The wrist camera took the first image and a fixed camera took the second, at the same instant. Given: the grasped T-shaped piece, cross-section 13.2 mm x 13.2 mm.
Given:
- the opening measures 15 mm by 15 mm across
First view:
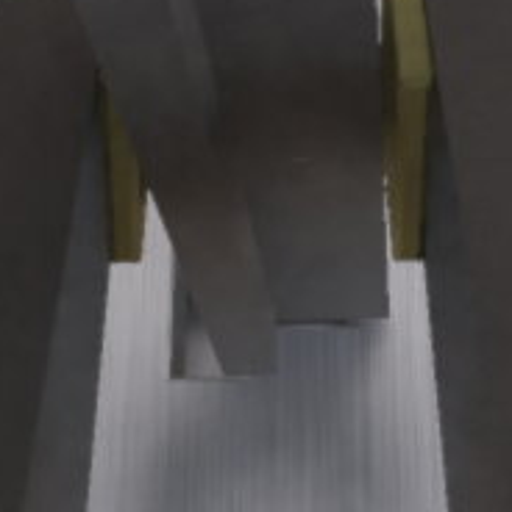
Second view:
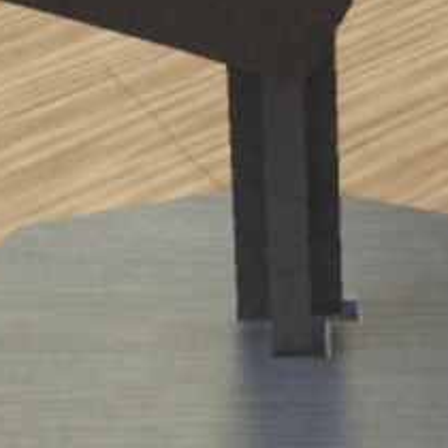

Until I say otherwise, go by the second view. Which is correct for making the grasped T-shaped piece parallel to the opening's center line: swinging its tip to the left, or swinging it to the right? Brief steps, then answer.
Tip at (290, 325)
30 mm back along its center line: (282, 99)
If it were straight, that would be at (293, 105)
The difference has a component of 10.5 px to the left
At about 8.4 px/mm, that's 10.5 / 8.4 = 1.2 mm
Its top leans asin(1.2 / 30) = 2° that way, so its tip points to the right
Final answer: left

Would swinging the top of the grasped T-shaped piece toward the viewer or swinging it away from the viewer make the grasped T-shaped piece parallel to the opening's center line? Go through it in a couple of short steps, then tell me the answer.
Tip at (290, 325)
30 mm back along its center line: (282, 99)
If it were straight, that would be at (293, 105)
The difference has a component of 6.8 px away from the viewer
At about 3.44 px/mm, that's 6.8 / 3.44 = 2.0 mm
Its top leans asin(2.0 / 30) = 4° that way, so its tip points toward the viewer
Final answer: toward

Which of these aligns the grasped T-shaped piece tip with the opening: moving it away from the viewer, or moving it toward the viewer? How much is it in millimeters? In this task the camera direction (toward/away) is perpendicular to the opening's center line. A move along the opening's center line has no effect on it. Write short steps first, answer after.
The second view: tip at (290, 325), opening at (299, 325)
The first view: tip at (306, 288), opening at (265, 281)
Let g be the gap along the axis, d the offset away from the second view's camera, and s the offset to the right in the second view
s ≈ -1.1 mm
In the second view it looks 0.0 mm out along the axis: 0.87 g + 0.49 d = 0.0
In the first view it looks 3.3 mm across the axis (right is positive): -1.0 d + 0.03 s = 3.3
Solving: g = 1.9 mm, d = -3.3 mm
Final answer: away, 3.3 mm

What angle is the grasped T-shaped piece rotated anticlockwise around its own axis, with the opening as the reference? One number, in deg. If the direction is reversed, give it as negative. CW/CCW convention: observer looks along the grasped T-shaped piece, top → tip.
+1

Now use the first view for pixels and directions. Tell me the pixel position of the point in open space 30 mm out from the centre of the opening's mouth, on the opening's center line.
(264, 144)

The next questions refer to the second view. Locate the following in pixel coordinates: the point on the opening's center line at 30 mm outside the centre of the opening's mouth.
(302, 108)

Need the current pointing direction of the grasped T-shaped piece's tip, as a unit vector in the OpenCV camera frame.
[0.01, 0.92, 0.38]

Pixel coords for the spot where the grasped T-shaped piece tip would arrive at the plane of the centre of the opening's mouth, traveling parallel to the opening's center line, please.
(290, 338)

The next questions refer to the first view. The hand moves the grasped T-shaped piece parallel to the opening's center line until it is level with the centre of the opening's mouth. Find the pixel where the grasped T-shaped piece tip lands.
(306, 295)

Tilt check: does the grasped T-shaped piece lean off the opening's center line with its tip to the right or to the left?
right

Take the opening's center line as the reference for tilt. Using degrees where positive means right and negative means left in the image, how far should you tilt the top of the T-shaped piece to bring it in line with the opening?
4°

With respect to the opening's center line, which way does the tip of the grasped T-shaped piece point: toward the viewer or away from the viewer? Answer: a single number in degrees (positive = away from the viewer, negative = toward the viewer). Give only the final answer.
+2

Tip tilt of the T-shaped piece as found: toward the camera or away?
As found, the tip is tilted 2° away from the camera.
